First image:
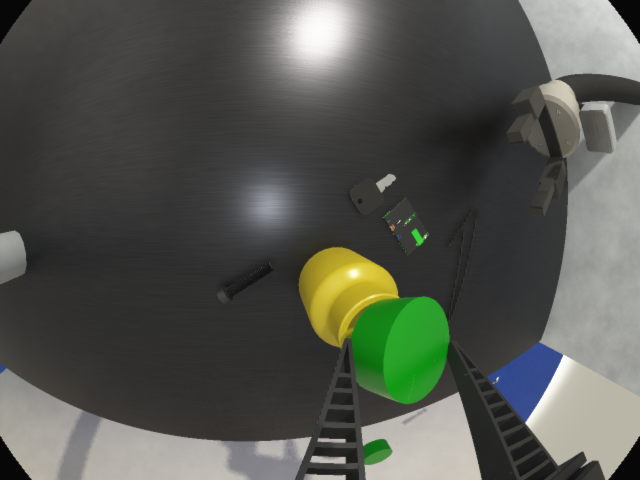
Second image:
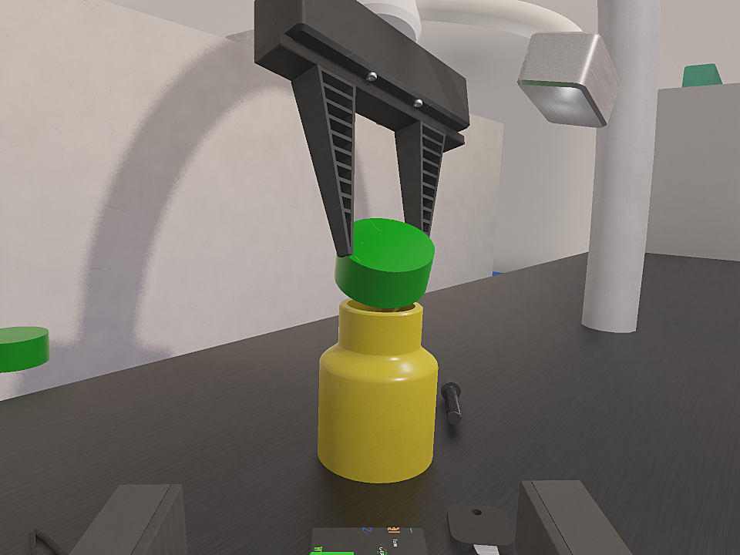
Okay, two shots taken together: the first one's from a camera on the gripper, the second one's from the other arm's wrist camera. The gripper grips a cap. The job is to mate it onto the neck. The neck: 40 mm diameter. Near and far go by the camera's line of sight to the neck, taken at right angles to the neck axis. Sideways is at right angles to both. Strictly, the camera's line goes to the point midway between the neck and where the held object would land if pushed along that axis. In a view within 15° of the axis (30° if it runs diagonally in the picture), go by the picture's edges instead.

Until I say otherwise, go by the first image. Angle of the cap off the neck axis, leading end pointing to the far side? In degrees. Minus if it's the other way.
+5

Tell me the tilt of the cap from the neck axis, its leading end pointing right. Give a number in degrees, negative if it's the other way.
-27

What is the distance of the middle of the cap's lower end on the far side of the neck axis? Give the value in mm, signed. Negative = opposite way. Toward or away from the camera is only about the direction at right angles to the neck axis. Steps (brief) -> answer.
The first image: leading end at x=386, y=345, neck at x=377, y=330
The second image: leading end at x=380, y=278, neck at x=381, y=304
Let g be the gap along the axis, d the offset away from the first image's camera, and s the offset to the right in the first image
s ≈ -1.2 mm
In the first image it looks 8.5 mm out along the axis: 0.65 g + 0.76 d + 0.01 s = 8.5
In the second image it looks 12.3 mm out along the axis: 0.98 g - 0.01 d - 0.22 s = 12.3
Solving: g = 12.3 mm, d = 0.7 mm
=> +0.7

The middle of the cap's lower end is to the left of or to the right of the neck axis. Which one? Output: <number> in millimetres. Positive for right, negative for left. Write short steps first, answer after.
Leading end at x=386, y=345, neck at x=377, y=330
Gap along the axis ≈ 12.3 mm
Pushed straight on, it lands at x=375, y=333
Its miss has a component of 2.5 px left
Scale that way ≈ 2.01 px/mm
Offset = 2.5 / 2.01 = 1.2 mm
=> -1.2
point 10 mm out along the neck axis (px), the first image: x=386, y=340
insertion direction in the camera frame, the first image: [-0.22, -0.15, 0.96]
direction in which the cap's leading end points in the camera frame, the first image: [-0.49, 0.21, 0.84]
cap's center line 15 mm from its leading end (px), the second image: x=385, y=252
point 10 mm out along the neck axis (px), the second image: x=381, y=283
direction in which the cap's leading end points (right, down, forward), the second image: [-0.12, 0.80, 0.59]
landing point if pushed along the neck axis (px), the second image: x=379, y=303

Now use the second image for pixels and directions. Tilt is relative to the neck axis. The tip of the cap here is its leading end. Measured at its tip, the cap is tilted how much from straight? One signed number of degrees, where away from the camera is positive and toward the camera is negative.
+27°

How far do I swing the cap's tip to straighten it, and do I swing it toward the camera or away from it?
27°, toward the camera
